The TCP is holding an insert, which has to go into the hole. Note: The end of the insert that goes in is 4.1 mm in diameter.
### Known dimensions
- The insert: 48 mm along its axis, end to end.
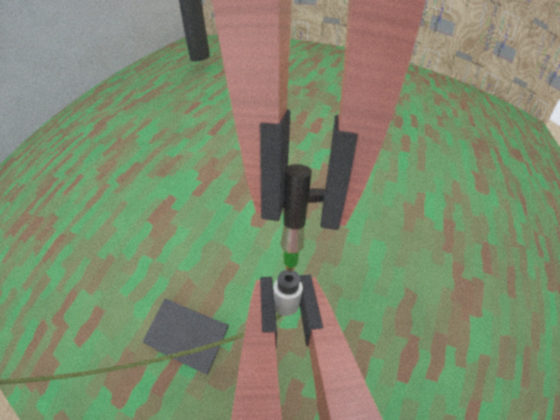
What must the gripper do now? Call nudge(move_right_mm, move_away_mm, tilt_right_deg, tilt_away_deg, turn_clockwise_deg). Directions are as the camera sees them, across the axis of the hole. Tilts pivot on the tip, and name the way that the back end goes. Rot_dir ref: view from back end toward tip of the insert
nudge(0.0, 0.0, 0, 0, 0)
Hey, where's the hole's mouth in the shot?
(288, 278)
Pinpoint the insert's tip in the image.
(289, 268)
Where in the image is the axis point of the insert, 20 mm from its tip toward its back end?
(293, 235)
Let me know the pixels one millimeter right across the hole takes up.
2.2
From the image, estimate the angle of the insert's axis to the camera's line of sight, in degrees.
39
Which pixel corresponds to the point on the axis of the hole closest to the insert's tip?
(289, 268)
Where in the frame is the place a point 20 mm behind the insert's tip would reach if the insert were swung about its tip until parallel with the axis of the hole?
(293, 235)
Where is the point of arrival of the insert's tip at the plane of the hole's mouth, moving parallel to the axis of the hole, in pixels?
(288, 278)
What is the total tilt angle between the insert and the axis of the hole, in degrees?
0
